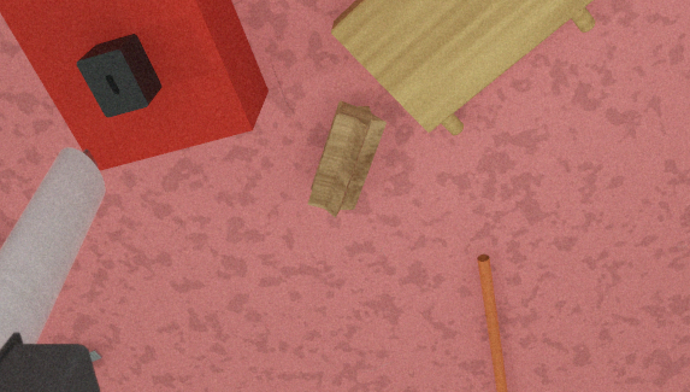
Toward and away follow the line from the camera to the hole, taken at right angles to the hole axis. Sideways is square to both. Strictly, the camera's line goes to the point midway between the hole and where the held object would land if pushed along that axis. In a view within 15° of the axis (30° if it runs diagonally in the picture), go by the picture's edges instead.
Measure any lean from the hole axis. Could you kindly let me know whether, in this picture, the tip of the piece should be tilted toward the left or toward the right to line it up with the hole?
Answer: The tip should be tilted toward the right.
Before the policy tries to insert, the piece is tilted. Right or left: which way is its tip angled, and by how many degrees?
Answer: Left, 4 degrees
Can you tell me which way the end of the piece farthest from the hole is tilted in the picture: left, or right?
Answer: Right
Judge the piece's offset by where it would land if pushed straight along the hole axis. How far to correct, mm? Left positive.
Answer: 5.7 mm
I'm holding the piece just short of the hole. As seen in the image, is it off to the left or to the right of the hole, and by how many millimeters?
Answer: To the right, 5.7 mm
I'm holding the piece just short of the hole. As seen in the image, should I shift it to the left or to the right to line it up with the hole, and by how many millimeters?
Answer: To the left, 5.7 mm
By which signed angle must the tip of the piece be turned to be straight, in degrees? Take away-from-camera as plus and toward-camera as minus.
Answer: -8°
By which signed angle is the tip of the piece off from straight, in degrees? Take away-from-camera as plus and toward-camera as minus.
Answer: +8°
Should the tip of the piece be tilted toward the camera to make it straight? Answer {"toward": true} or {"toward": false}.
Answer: {"toward": true}
